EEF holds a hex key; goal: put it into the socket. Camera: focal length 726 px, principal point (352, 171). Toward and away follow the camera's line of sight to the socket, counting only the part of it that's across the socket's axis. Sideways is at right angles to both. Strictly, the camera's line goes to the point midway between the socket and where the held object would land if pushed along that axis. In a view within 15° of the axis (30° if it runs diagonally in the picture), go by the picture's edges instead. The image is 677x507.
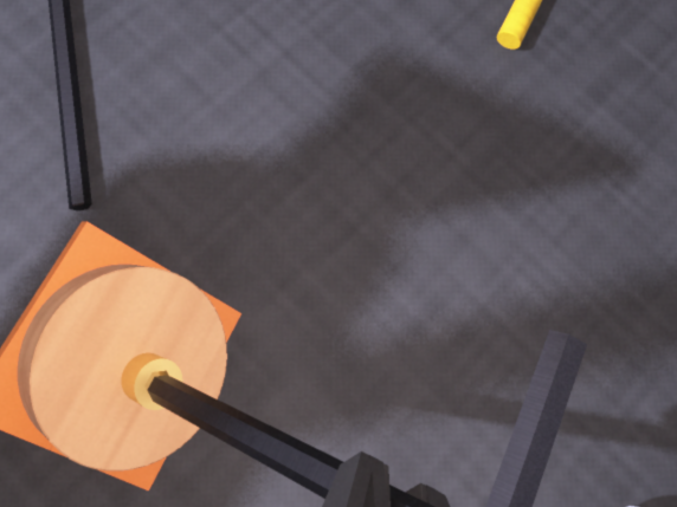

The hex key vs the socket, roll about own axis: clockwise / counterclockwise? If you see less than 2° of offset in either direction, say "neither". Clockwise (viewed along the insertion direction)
neither
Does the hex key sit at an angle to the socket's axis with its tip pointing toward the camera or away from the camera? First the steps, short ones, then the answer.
If it were straight, the hex key would be seen about 25° from end-on
It's seen about 32° from end-on
Its back end leans 32 - 25 = 7° away from the camera, so its tip points toward the camera
=> toward
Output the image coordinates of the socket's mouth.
(158, 384)
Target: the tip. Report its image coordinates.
(159, 387)
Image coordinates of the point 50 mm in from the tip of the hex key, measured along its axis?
(310, 467)
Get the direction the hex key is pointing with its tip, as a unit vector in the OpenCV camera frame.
[-0.67, -0.03, 0.74]
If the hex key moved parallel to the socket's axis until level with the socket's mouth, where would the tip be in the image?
(155, 385)
